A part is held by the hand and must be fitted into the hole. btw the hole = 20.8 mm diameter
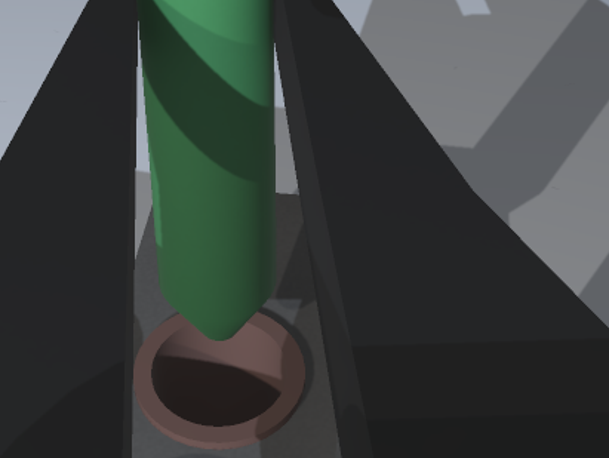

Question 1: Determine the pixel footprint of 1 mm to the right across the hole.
6.5
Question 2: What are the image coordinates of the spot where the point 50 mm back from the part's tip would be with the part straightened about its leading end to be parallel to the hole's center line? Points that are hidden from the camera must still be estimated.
(205, 47)
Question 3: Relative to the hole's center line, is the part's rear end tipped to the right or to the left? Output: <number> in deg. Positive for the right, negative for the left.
0
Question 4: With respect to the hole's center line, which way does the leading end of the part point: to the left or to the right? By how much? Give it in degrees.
0 deg
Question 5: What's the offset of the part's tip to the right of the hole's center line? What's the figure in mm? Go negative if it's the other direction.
0.5
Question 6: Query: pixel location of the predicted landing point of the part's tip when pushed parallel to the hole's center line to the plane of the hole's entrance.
(221, 370)
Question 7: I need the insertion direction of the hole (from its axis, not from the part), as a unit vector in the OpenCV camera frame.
[0.05, 0.86, 0.50]
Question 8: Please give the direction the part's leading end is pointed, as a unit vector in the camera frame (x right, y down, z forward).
[0.05, 0.86, 0.50]
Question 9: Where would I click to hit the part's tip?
(219, 326)
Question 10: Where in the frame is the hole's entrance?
(218, 369)
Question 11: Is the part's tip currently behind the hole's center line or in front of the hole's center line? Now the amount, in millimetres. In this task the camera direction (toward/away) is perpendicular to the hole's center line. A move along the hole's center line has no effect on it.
In front, 0.2 mm
